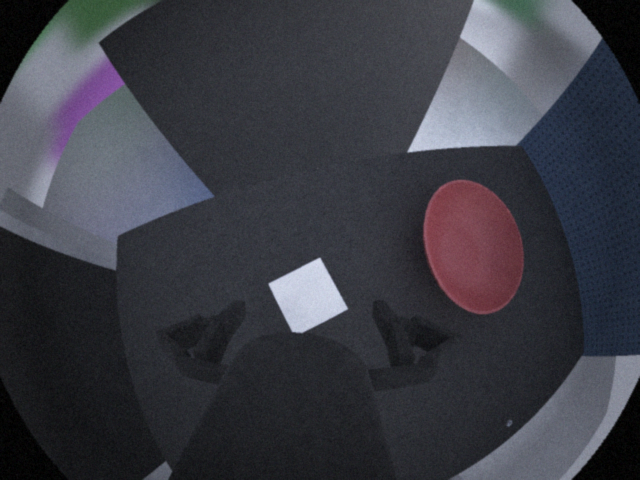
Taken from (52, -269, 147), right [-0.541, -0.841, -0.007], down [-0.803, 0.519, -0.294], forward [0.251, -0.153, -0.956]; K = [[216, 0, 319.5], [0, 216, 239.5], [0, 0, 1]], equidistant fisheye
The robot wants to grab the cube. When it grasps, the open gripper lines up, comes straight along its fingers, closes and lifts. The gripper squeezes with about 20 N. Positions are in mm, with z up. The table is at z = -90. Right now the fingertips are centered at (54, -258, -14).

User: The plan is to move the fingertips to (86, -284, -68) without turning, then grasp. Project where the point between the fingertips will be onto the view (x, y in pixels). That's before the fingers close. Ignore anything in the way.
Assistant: (316, 268)

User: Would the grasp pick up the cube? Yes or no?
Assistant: Yes

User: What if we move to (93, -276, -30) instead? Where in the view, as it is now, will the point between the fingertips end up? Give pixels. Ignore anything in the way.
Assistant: (302, 259)

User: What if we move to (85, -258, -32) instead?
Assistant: (289, 278)

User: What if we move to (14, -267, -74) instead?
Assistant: (340, 336)

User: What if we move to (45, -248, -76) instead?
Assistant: (307, 321)
